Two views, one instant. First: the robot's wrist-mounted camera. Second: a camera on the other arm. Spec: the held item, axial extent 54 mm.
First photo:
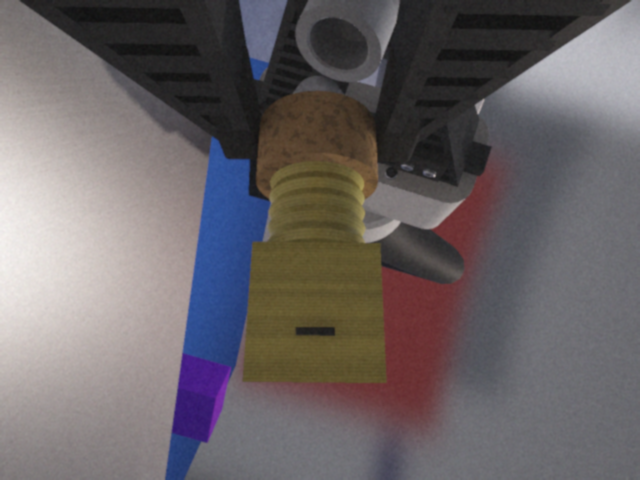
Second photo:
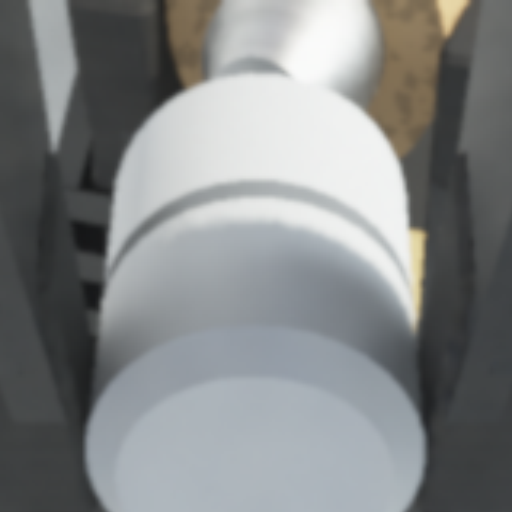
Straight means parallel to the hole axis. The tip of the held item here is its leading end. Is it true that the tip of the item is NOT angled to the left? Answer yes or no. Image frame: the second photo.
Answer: no
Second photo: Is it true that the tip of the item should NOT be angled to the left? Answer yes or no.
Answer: yes
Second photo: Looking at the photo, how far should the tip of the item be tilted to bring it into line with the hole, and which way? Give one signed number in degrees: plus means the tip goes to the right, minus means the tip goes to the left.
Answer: 19.1°
